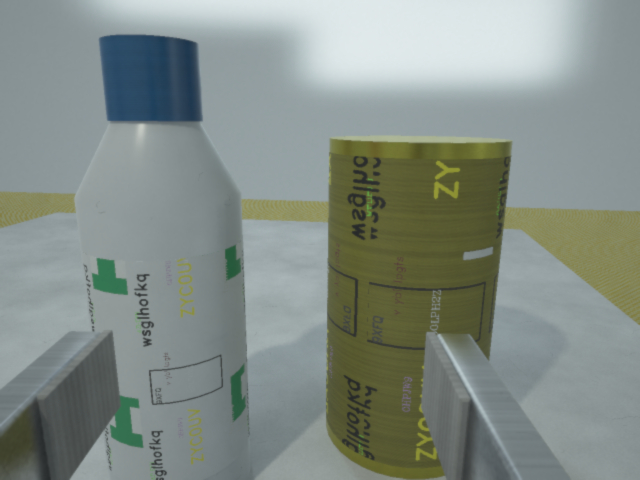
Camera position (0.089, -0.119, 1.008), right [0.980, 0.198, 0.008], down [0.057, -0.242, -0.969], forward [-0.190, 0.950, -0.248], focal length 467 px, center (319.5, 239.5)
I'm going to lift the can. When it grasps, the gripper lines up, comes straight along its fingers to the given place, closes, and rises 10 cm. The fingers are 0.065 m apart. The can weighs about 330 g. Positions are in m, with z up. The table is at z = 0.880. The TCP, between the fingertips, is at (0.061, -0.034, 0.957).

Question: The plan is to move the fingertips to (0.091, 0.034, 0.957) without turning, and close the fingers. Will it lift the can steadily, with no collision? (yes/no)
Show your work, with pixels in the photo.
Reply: Open fingertips: (318, 276) and (511, 277)
Their height above the table: 0.077 m
Way in: clear.
The fingers overlap it by 0.004 m from their tips.
They only catch its edge, so the first finger pushes it aside.
Answer: no

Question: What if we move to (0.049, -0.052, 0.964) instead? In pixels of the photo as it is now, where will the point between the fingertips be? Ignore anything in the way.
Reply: (173, 379)

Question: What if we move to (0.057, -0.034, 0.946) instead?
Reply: (252, 410)

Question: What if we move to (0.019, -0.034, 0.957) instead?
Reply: (93, 349)

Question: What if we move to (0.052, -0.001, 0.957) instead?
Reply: (274, 307)

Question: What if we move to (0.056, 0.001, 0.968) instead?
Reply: (290, 269)

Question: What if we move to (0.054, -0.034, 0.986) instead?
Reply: (233, 235)

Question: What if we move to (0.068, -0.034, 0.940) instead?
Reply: (302, 441)

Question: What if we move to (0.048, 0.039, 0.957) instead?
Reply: (295, 264)
